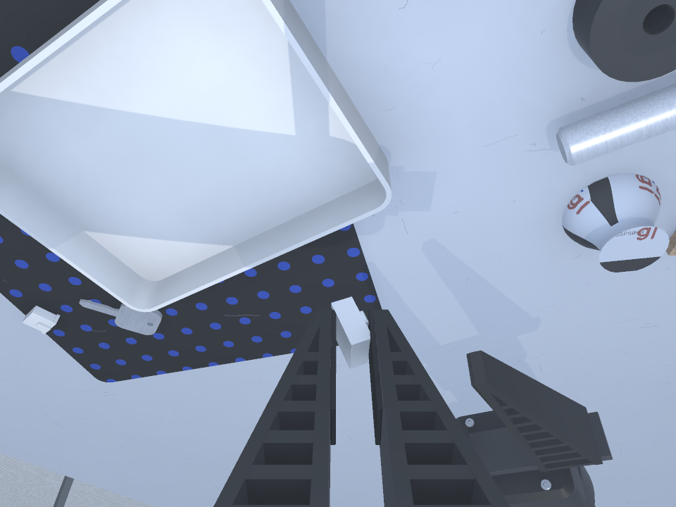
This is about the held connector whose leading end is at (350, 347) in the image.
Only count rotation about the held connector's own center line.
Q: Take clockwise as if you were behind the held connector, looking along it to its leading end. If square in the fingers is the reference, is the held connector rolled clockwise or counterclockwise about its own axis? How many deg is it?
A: counterclockwise, 22 deg
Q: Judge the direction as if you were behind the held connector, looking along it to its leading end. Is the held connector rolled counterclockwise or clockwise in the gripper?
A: counterclockwise
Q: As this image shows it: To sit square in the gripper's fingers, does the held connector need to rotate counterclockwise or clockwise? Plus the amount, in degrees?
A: clockwise, 22 deg
